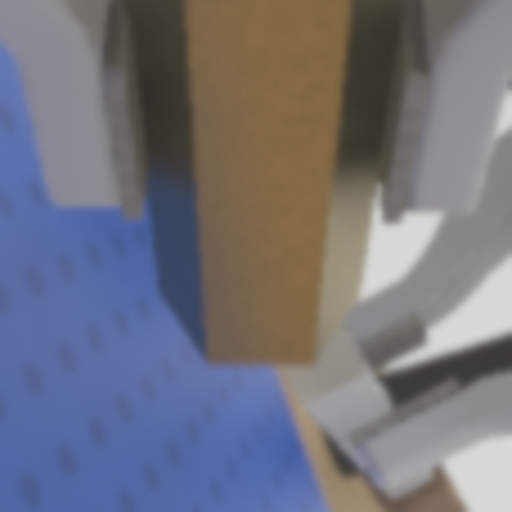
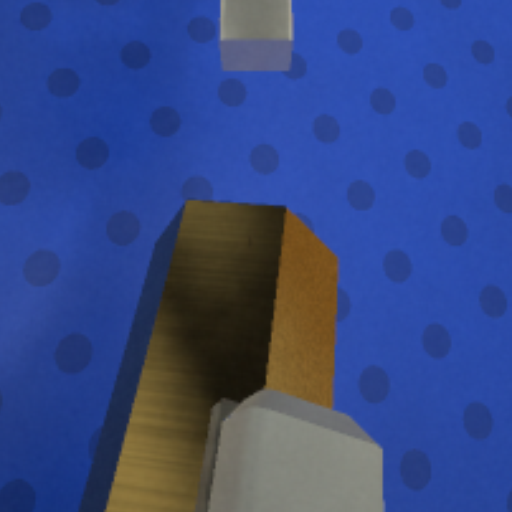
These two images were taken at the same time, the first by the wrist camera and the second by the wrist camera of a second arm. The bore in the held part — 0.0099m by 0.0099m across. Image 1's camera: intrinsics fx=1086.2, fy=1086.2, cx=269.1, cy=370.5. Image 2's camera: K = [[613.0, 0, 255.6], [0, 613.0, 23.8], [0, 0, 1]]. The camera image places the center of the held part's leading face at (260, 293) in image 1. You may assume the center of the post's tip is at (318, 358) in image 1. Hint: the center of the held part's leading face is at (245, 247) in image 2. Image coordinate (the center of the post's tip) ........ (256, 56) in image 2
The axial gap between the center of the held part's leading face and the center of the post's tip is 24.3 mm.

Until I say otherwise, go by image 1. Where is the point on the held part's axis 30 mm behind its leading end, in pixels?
(263, 85)

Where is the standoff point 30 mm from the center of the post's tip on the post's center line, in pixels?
(259, 280)

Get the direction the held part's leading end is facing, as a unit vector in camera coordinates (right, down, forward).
[-0.02, 0.51, 0.86]

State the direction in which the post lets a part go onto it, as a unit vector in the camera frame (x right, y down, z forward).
[0.24, 0.25, 0.94]

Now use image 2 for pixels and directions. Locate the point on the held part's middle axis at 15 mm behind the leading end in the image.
(221, 388)

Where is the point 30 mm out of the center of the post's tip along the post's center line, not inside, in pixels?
(256, 300)

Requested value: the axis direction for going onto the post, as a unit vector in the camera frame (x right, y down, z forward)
[0.00, -0.87, 0.49]

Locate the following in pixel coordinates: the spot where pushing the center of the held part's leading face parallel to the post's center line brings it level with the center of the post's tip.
(246, 59)

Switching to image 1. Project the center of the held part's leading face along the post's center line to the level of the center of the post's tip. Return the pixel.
(307, 353)

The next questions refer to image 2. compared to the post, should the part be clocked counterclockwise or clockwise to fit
clockwise

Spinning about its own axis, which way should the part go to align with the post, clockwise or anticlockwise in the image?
It should go clockwise.

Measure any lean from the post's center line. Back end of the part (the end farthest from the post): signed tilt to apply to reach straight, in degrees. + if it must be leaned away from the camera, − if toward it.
20°

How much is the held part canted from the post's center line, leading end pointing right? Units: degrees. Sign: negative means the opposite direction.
+8

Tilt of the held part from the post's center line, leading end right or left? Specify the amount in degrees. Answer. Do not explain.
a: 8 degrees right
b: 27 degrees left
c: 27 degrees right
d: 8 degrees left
a

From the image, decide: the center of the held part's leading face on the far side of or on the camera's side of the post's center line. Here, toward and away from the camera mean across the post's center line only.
far side

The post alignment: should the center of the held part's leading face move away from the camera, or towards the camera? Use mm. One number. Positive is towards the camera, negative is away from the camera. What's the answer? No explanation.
+1
